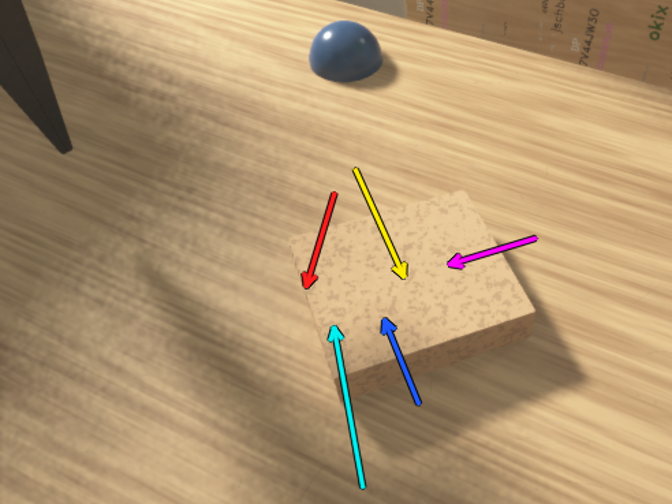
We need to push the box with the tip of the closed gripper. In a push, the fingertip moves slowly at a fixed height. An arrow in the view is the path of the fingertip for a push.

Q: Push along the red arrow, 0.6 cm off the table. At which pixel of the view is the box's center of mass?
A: [407, 287]

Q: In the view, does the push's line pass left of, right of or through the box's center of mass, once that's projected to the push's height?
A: Left of it

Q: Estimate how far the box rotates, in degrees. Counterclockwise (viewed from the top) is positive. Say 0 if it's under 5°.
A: 20
